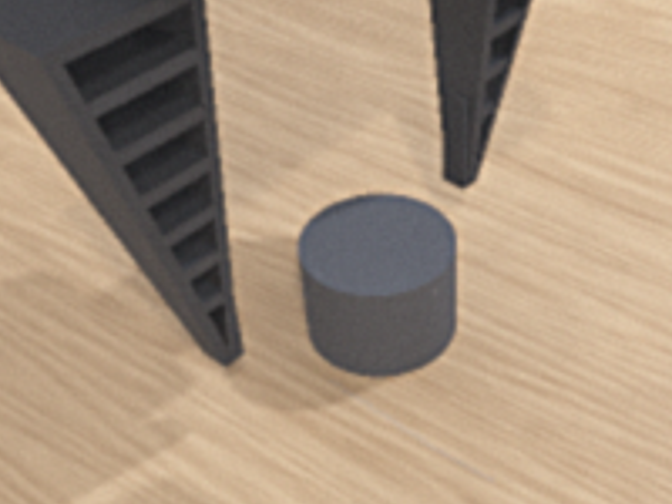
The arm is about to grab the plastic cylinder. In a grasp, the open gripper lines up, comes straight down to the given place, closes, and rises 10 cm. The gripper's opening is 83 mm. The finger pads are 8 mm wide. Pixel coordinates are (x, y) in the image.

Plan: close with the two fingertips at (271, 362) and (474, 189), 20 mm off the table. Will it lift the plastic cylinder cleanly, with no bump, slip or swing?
Yes.
